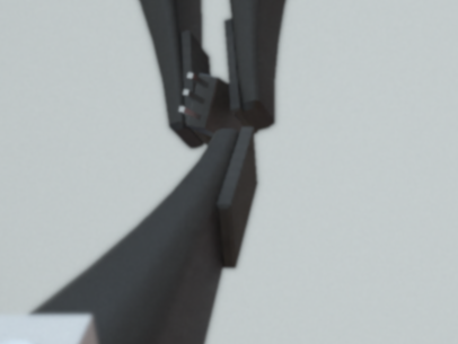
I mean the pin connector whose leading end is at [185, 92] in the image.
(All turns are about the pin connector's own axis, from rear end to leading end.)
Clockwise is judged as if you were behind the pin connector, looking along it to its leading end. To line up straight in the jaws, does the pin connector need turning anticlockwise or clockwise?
Clockwise

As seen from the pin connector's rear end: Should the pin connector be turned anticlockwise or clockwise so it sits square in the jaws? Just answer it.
Clockwise

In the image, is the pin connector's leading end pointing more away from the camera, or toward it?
Toward

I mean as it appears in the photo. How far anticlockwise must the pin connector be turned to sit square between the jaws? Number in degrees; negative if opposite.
26
